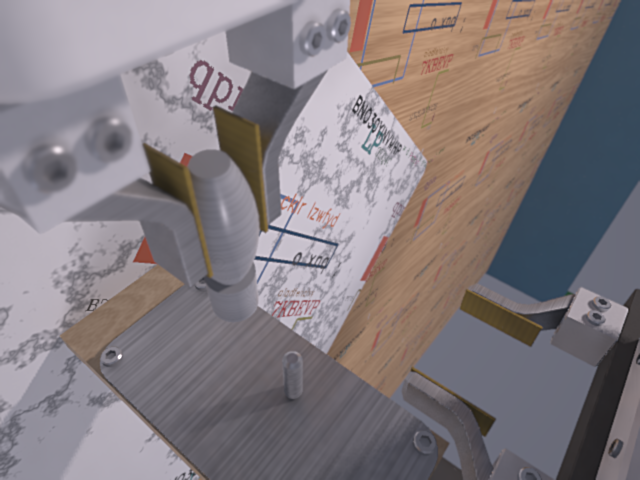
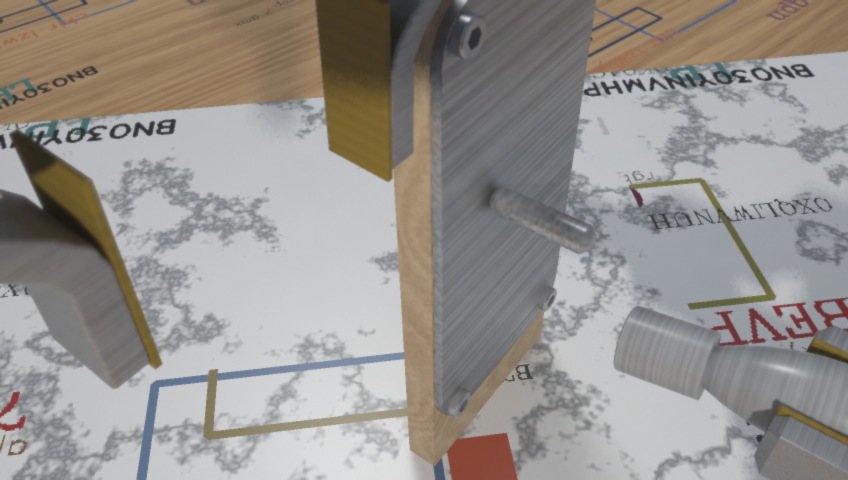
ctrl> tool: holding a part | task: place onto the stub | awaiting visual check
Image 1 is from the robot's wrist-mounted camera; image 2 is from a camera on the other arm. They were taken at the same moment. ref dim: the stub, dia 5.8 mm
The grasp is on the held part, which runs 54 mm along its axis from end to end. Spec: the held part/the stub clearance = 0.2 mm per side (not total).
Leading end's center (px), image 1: (235, 301)
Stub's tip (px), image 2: (591, 242)
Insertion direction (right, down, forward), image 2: [-0.80, -0.41, 0.44]
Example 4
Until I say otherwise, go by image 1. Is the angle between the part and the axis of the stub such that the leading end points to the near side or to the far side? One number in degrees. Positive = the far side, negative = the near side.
8
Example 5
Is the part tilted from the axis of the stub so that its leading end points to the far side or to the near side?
Far side
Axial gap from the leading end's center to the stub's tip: 10.0 mm
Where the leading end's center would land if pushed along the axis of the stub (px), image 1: (238, 321)
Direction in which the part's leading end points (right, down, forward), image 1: [-0.06, 0.59, 0.80]
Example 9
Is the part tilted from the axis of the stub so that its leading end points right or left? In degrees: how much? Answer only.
Left, 1°
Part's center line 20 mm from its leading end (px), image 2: (732, 374)
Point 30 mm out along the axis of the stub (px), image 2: (756, 317)
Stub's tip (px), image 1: (292, 358)
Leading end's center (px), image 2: (626, 337)
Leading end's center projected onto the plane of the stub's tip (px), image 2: (580, 314)
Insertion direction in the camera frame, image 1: [-0.03, 0.69, 0.72]
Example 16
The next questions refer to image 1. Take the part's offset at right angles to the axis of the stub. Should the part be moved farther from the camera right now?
No
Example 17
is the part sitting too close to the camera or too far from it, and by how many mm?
too far from the camera, 14.7 mm
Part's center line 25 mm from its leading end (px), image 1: (226, 251)
